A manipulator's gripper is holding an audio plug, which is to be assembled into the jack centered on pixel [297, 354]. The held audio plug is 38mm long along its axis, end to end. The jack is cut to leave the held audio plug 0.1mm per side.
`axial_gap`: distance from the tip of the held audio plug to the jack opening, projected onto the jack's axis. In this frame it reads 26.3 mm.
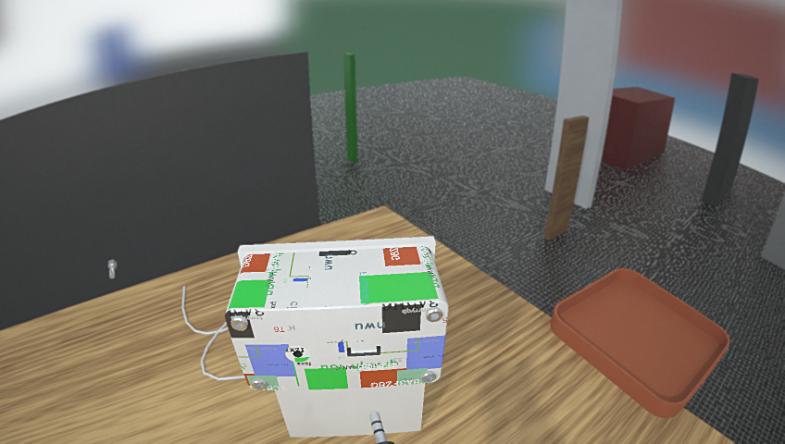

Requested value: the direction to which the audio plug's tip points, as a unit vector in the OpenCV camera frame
[-0.24, -0.48, 0.84]

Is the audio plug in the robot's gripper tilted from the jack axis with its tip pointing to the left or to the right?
left

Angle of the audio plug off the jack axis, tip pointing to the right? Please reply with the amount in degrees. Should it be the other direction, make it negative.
-8

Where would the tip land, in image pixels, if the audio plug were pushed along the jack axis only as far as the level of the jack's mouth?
[369, 357]

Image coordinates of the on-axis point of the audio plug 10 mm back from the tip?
[380, 437]

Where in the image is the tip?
[373, 413]

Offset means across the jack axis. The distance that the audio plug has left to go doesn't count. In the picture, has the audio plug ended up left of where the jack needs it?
No

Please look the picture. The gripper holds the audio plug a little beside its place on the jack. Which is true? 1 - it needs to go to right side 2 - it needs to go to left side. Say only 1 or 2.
2

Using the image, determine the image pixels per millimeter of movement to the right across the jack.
2.6
